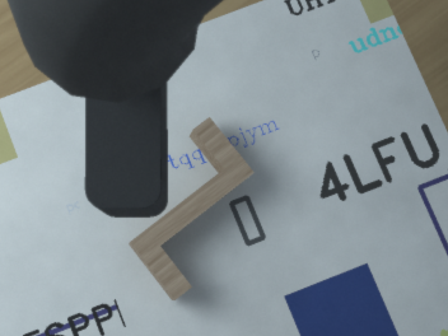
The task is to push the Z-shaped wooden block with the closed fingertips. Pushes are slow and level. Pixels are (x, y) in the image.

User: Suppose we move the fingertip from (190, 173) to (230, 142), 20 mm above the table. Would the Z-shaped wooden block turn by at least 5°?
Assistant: Yes
